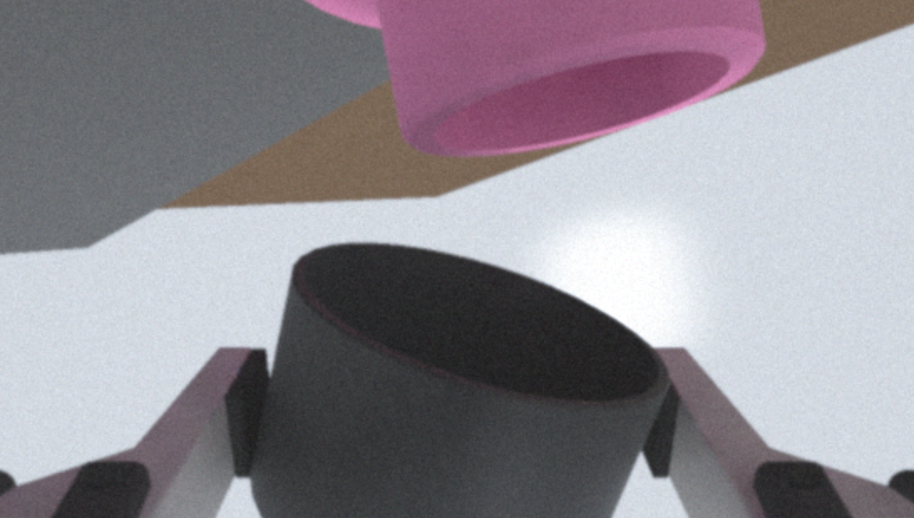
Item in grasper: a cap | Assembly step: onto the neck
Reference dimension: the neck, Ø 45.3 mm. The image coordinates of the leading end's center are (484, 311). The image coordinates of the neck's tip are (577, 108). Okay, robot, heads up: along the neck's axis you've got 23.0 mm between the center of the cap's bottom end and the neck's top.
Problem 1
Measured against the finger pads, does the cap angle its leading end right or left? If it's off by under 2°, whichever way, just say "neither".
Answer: right

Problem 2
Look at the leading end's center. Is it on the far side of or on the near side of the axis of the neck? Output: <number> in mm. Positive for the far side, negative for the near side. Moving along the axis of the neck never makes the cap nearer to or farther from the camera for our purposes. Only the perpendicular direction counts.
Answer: -2.1

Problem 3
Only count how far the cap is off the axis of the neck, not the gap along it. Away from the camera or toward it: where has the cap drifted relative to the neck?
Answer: Toward it

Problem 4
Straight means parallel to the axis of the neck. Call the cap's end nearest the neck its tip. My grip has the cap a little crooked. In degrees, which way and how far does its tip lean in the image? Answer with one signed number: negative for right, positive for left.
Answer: -28°

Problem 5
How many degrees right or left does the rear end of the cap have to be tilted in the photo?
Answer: 28° right.

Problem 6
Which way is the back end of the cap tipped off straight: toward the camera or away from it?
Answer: The back end is tipped away from the camera.

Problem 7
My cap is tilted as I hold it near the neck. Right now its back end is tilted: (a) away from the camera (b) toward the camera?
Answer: a
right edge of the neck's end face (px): (752, 68)
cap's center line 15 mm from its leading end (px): (453, 411)
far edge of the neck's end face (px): (572, 142)
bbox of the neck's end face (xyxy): [410, 39, 757, 156]
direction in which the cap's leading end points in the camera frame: [0.27, -0.88, -0.39]
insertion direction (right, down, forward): [-0.19, -0.98, -0.08]
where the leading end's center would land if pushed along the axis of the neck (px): (450, 133)
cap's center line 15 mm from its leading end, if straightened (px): (506, 424)
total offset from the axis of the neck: 16.4 mm
